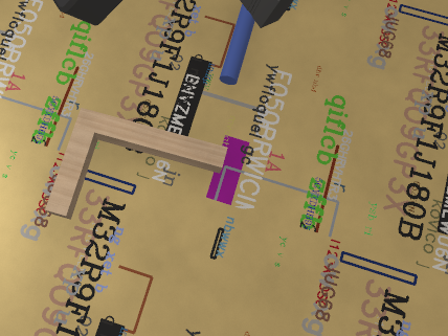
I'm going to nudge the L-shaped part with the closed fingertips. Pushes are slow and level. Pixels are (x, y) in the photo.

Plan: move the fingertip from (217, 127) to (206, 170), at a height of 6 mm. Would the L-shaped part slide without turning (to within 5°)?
No

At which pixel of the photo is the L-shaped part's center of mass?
(122, 152)
